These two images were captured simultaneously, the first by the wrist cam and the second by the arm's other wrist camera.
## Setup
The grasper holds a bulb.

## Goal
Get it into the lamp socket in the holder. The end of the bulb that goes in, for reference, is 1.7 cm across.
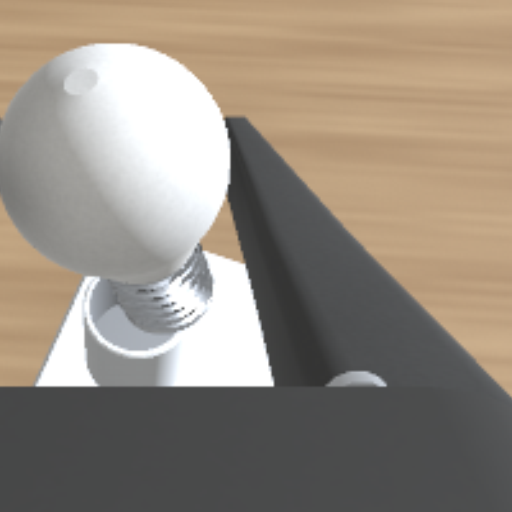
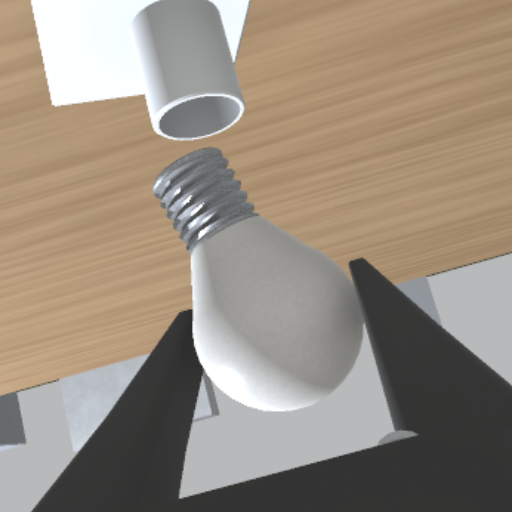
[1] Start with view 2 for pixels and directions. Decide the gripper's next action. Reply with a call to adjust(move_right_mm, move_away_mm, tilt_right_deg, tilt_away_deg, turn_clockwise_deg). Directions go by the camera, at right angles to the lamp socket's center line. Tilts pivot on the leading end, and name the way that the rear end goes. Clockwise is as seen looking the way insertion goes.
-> adjust(5.4, 2.2, -16, -3, 0)
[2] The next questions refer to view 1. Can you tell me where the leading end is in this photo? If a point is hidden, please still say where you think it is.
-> [167, 293]
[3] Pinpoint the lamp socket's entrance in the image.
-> [137, 305]
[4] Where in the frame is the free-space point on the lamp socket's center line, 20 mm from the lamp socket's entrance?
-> [139, 254]
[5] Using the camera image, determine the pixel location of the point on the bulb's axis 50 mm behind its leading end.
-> [89, 103]
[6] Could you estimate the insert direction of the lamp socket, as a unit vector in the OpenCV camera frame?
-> [0.00, 0.58, 0.81]
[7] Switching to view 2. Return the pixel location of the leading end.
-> [186, 169]
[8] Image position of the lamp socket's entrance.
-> [199, 118]
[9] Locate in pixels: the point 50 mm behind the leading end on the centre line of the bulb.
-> [309, 379]
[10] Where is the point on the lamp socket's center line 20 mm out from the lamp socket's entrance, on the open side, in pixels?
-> [222, 204]
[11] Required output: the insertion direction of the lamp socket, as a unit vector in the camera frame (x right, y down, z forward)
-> [-0.26, -0.94, 0.20]
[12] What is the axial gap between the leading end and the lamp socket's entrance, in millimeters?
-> 11.5 mm
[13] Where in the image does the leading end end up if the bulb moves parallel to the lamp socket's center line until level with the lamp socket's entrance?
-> [173, 119]
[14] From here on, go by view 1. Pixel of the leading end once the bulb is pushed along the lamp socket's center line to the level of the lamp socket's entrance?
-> [164, 321]
